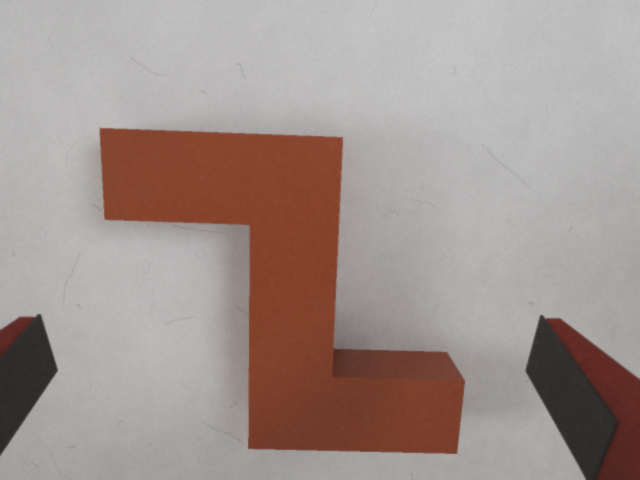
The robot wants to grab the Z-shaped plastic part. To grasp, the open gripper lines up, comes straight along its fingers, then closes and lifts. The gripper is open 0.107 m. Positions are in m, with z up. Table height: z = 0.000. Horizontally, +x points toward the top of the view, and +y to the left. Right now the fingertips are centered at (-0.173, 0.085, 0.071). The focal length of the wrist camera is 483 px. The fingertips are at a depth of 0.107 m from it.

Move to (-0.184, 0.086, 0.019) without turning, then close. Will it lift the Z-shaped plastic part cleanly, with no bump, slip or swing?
Yes
